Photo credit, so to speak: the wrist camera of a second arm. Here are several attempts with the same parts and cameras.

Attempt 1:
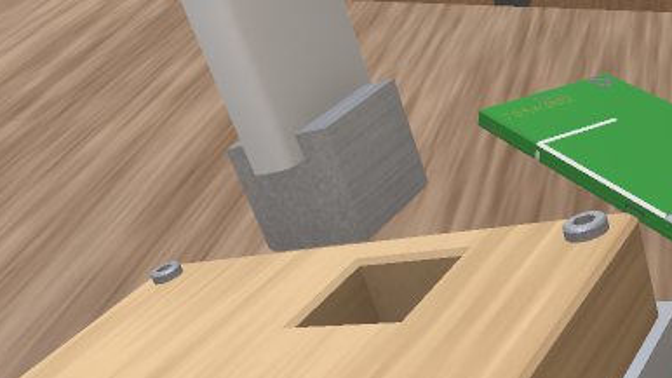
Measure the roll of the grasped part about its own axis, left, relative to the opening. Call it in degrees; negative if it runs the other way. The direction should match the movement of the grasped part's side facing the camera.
0.0
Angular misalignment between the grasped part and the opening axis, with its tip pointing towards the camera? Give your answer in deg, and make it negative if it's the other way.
0.0
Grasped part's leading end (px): (350, 219)

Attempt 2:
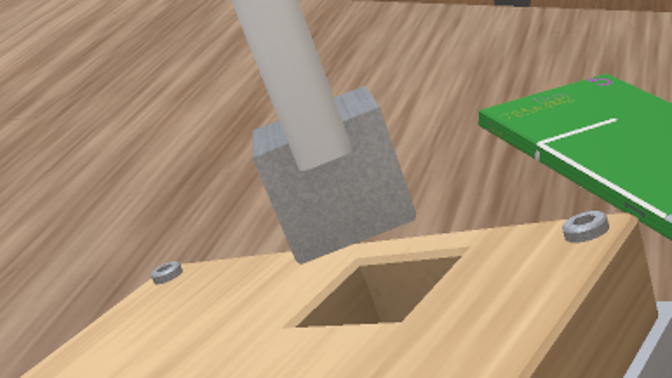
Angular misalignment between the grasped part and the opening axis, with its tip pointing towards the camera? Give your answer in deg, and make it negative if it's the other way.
0.0
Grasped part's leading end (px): (352, 224)

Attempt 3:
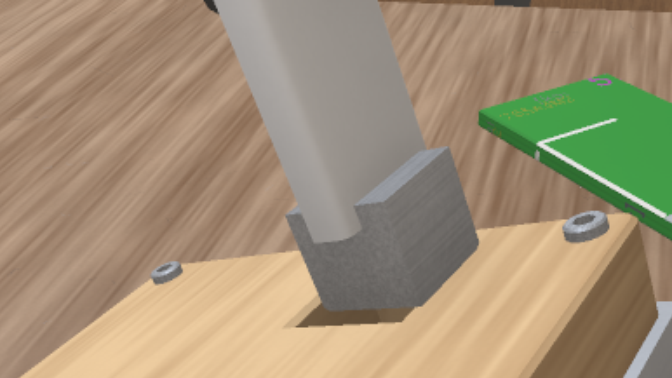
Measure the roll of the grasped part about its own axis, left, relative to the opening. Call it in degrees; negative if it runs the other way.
1.9
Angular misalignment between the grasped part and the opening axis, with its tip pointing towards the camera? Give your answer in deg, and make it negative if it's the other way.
0.2
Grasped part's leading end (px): (403, 280)

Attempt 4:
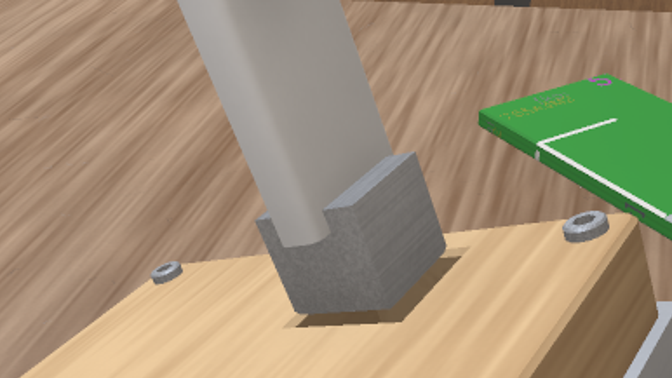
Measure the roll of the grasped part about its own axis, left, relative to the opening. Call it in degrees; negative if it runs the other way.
0.0
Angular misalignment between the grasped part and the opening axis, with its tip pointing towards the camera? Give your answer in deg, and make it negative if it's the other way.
0.1
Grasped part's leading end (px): (372, 283)

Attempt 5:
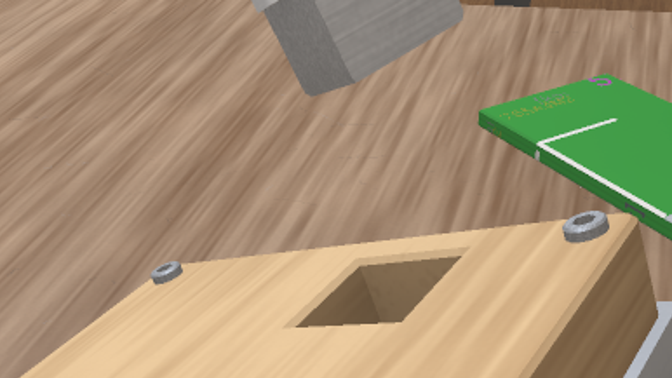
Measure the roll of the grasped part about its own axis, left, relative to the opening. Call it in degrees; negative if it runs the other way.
30.2
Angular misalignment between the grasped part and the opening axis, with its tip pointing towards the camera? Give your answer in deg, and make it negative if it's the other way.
5.4
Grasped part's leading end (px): (383, 60)
